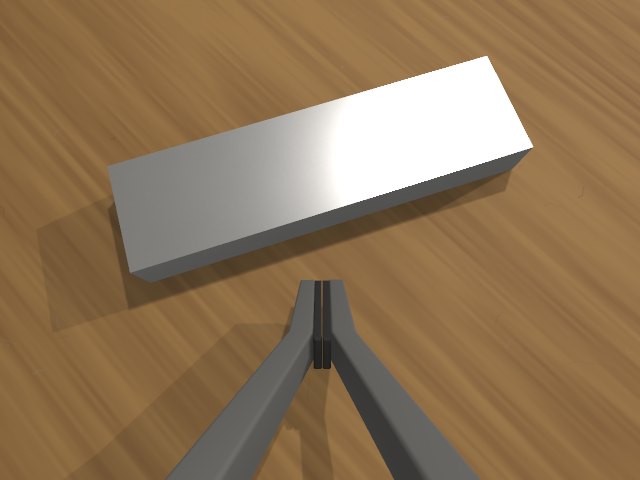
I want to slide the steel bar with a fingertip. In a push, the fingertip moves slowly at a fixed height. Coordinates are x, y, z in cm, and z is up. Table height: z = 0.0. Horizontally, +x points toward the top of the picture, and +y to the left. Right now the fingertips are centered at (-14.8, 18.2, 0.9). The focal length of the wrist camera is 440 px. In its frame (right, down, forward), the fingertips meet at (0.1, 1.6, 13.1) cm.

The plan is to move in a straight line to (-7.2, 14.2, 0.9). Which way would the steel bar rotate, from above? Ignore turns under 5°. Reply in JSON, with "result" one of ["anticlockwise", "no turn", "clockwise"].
{"result": "anticlockwise"}
